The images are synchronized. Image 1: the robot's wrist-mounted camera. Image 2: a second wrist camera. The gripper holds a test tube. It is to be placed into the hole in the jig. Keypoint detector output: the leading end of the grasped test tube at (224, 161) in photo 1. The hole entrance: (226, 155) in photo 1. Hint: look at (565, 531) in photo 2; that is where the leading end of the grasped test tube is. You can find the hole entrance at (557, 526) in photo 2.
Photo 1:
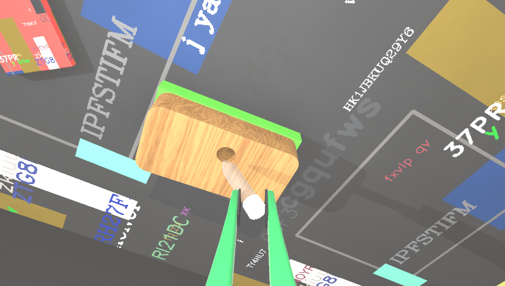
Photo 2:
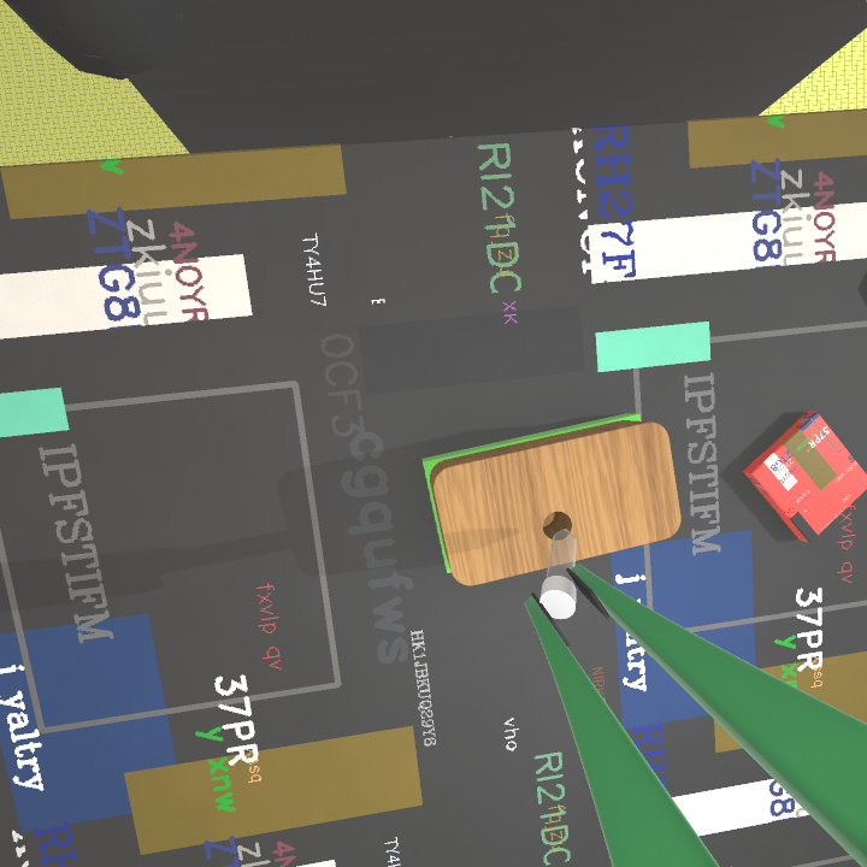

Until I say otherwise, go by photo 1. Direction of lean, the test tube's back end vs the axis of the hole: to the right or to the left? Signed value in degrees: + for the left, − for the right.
-27

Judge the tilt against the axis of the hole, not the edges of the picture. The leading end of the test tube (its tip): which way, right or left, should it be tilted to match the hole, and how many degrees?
Right, 27°
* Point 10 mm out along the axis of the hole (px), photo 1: (224, 163)
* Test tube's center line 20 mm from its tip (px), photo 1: (237, 180)
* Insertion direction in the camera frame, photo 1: [0.01, -0.54, 0.84]
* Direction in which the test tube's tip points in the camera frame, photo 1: [-0.45, -0.52, 0.73]
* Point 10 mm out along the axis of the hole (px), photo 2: (566, 532)
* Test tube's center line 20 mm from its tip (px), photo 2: (562, 557)
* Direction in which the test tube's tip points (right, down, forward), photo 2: [0.33, -0.31, 0.89]
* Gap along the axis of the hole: 8 mm
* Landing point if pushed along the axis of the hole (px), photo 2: (558, 525)
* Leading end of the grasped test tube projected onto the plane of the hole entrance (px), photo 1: (225, 154)
